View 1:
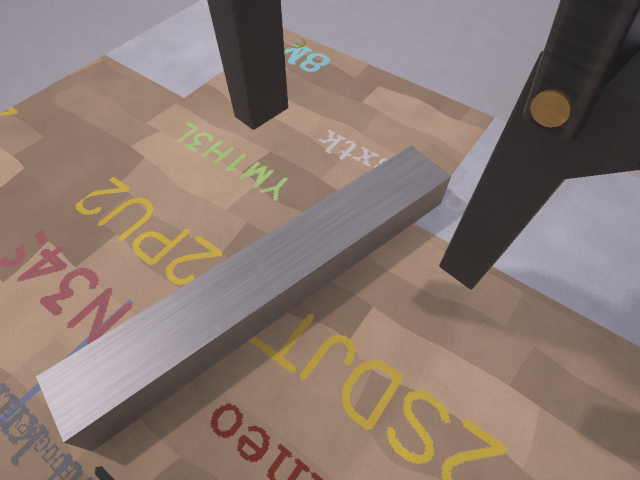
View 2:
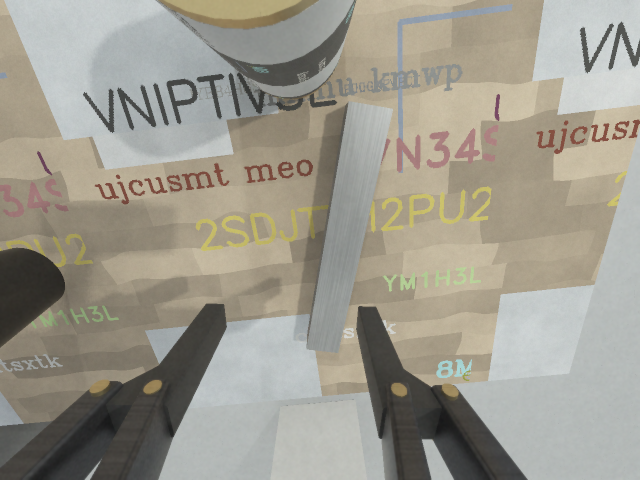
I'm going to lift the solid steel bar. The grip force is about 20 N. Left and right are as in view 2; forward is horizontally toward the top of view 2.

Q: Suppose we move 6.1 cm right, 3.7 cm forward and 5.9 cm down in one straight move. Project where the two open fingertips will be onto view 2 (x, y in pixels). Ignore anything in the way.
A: (346, 206) and (443, 209)

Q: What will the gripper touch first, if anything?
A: Nothing
